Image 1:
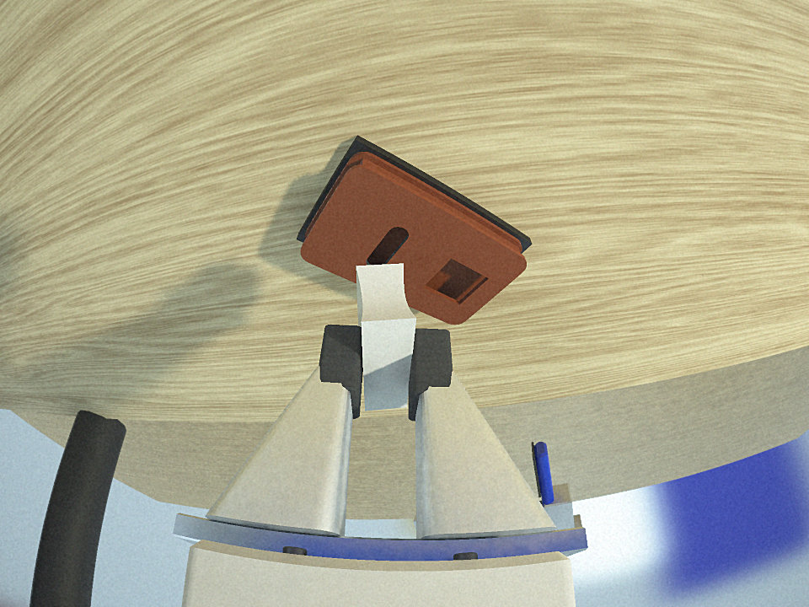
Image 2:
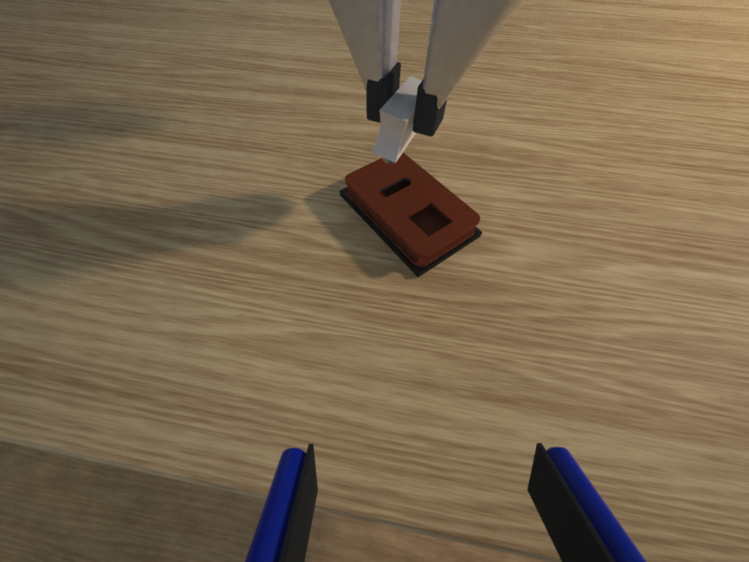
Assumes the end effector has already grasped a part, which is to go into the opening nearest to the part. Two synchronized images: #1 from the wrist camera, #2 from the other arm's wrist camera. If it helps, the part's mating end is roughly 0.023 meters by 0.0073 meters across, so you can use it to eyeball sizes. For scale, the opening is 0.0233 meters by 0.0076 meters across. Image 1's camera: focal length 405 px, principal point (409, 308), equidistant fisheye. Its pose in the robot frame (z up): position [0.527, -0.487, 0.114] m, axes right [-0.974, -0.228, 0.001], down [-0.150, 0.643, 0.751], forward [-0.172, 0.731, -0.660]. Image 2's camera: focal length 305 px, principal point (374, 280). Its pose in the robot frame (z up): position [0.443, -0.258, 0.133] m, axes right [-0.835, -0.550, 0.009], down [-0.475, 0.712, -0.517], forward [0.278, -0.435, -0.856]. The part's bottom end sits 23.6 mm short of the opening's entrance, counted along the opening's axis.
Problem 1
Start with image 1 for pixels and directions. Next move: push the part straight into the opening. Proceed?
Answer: No. Tilt the part's back end 8° left and 5° away from the camera, pivoting on its leading end. Roll it 30° clockwise, as seen from its back end. Shift the part 2.5 mm right. Then push it straight in.
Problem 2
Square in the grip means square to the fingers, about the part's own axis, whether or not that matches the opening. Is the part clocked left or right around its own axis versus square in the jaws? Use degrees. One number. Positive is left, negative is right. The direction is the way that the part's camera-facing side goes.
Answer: 0
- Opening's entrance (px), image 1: (386, 249)
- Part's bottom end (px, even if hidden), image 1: (376, 295)
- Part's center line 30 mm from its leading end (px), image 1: (386, 368)
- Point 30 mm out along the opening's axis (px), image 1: (383, 310)
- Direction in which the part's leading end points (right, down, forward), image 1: [-0.15, -0.69, 0.70]
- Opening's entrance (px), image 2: (395, 187)
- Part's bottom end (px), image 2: (394, 153)
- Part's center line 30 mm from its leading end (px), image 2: (408, 98)
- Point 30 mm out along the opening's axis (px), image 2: (399, 144)
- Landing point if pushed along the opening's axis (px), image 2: (391, 186)
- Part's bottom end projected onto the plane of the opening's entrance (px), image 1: (379, 249)
